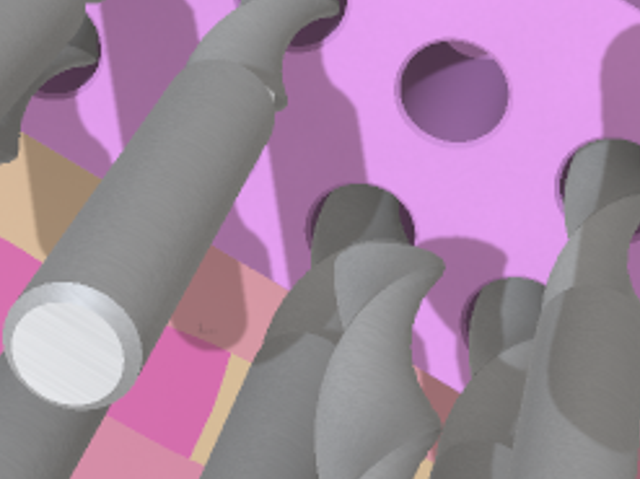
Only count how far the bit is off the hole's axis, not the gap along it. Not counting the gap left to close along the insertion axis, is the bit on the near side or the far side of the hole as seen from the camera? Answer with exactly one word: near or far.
far
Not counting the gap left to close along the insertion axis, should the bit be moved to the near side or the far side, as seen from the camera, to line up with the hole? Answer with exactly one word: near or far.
near
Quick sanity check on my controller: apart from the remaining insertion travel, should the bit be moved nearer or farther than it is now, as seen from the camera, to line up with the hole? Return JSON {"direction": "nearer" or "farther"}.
{"direction": "nearer"}
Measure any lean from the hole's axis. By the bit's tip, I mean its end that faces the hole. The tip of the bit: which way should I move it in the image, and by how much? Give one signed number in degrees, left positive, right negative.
-8°
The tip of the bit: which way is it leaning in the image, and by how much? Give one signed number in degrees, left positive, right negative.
8°
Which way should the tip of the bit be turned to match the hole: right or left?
Right
